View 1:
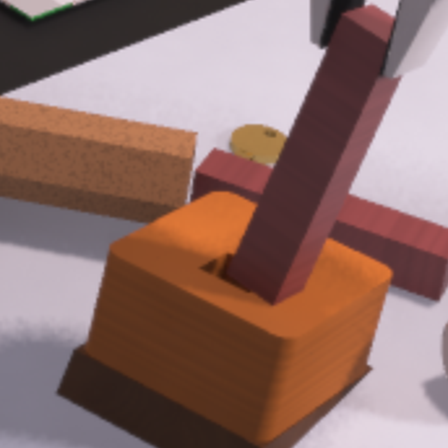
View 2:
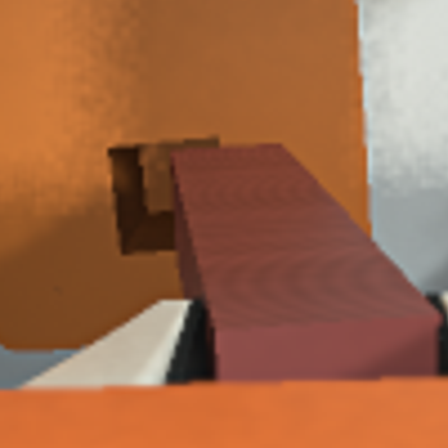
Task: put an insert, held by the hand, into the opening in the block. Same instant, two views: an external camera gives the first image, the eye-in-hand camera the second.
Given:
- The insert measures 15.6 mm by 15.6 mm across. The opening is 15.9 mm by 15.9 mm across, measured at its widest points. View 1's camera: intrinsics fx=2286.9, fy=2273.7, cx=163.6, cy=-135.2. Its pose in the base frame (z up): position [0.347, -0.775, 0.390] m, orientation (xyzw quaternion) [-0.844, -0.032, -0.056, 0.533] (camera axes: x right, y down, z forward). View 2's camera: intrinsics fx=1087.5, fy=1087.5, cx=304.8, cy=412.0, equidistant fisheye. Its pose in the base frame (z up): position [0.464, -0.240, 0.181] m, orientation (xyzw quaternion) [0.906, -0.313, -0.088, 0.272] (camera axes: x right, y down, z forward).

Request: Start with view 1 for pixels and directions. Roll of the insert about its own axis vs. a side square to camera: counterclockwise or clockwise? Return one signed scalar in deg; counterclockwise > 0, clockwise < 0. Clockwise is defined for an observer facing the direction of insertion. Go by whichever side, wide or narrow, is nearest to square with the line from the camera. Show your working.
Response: Across its tip, its midline runs from [242, 265] to [287, 298]
Square to the camera, that would run from [237, 269] to [291, 294]
So it's rolled about 21° clockwise
Final answer: -21

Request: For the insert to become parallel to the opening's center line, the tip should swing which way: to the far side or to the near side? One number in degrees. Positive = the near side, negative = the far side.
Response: 4

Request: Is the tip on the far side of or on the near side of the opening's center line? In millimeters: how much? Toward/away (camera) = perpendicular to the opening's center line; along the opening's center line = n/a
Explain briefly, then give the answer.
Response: View 1: tip at [264, 281], opening at [238, 272]
View 2: tip at [228, 201], opening at [168, 196]
Let g be the gap along the axis, d the offset away from view 1's camera, and s the offset to the right in view 1
s ≈ 7.4 mm
In view 1 it looks -0.6 mm out along the axis: 0.9 g + 0.44 d = -0.6
In view 2 it looks 7.5 mm across the axis (right is positive): -0.86 d + 0.51 s = 7.5
Solving: g = 1.5 mm, d = -4.3 mm
Final answer: Near side, 4.3 mm

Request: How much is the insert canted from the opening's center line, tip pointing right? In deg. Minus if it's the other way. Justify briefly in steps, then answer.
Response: Tip at [264, 281]
50 mm back along its center line: [336, 125]
If it were straight, that would be at [310, 111]
The difference has a component of 28.4 px right
At about 3.93 px/mm, that's 28.4 / 3.93 = 7.2 mm
Its tail end leans asin(7.2 / 50) = 8° that way, so its tip points left
Final answer: -8

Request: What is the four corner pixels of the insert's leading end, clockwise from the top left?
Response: [226, 272], [257, 257], [303, 290], [272, 306]

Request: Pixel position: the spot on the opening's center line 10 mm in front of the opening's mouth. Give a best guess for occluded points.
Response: [247, 238]

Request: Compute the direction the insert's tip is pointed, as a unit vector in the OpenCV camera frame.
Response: [-0.35, 0.87, 0.35]

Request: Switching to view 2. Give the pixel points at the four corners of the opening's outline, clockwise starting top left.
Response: [107, 147], [219, 136], [229, 246], [120, 255]

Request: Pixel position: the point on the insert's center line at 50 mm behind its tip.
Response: [274, 302]

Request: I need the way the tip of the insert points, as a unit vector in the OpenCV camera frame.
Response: [-0.16, -0.38, 0.91]

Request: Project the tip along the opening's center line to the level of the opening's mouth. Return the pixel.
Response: [229, 198]

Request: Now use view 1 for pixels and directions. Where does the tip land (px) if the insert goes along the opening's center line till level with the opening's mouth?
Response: [263, 286]
